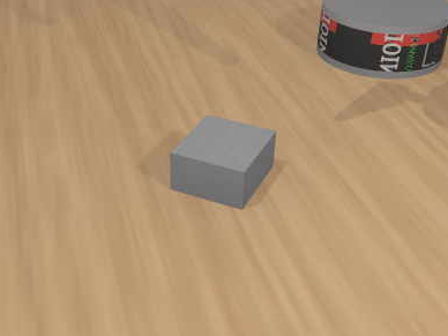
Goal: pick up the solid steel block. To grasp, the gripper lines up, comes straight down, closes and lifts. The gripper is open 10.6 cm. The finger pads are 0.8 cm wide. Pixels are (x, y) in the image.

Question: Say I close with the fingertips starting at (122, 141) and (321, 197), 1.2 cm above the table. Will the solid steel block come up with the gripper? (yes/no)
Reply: yes
